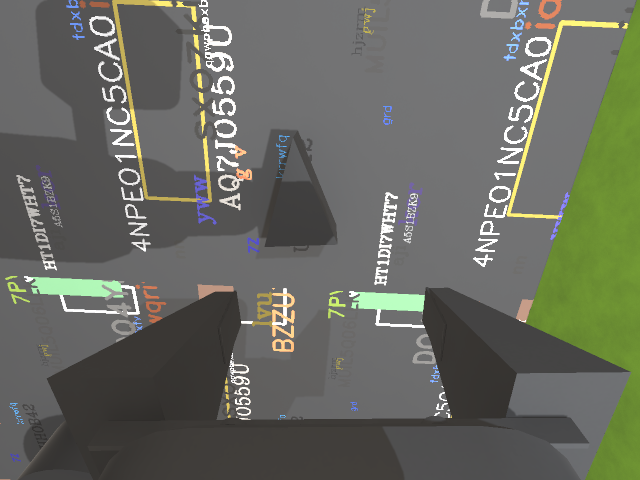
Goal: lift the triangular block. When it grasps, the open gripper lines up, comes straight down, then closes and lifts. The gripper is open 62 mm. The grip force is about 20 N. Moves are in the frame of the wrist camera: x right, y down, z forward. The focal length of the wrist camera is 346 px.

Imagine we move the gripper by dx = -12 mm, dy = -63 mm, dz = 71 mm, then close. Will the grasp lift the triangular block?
Yes.

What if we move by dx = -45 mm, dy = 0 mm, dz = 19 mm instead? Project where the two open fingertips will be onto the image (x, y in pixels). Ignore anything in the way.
(138, 297) and (294, 295)

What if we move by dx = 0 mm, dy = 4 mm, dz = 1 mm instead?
(239, 319) and (423, 316)

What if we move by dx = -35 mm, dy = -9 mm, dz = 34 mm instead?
(177, 272) and (319, 269)

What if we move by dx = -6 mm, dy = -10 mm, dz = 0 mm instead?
(222, 278) and (406, 274)
